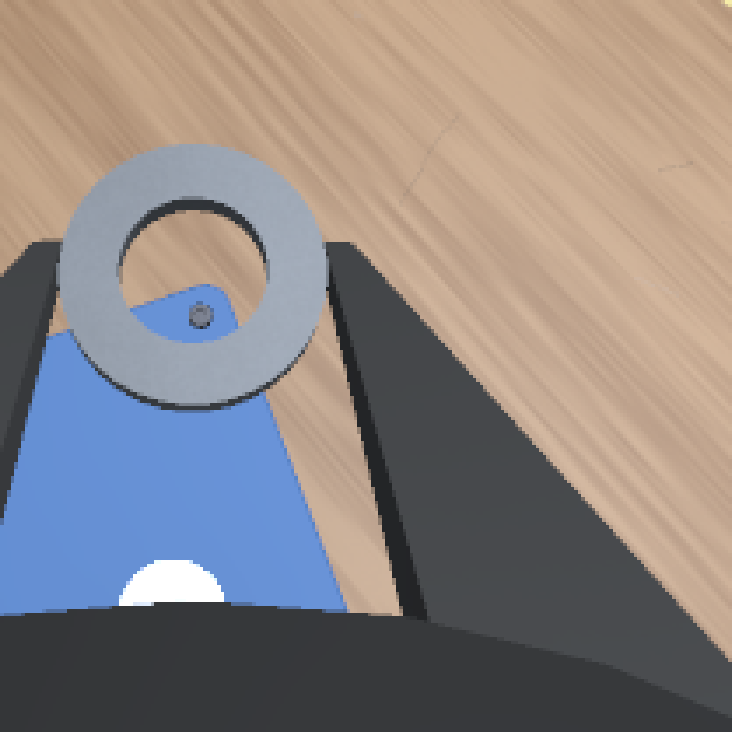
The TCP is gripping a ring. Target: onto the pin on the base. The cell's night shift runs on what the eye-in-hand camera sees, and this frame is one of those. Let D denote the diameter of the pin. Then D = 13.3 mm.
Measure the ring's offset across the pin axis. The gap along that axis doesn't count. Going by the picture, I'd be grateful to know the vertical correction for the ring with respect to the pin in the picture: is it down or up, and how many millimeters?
Down, 35.7 mm
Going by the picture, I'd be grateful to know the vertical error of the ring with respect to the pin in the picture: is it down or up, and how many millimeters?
Up, 35.7 mm
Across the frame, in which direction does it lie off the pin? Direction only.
right
